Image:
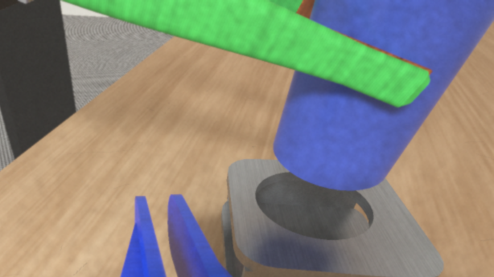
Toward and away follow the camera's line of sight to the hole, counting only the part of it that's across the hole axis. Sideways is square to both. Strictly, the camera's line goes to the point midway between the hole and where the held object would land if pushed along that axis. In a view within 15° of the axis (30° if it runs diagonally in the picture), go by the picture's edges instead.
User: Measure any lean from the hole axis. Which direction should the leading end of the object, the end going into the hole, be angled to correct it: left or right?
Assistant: right

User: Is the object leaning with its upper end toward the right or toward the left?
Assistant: Its upper end is leaning toward the right.

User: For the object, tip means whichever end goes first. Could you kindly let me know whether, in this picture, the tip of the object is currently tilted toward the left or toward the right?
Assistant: The tip is tilted toward the left.

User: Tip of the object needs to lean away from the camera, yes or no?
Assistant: No

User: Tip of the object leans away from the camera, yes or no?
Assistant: Yes

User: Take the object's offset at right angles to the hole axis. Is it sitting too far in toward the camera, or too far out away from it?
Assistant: Too far in toward the camera

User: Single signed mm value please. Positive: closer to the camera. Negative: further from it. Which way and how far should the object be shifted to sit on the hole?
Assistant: -5

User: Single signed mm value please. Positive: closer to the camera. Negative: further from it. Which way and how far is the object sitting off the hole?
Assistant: 5
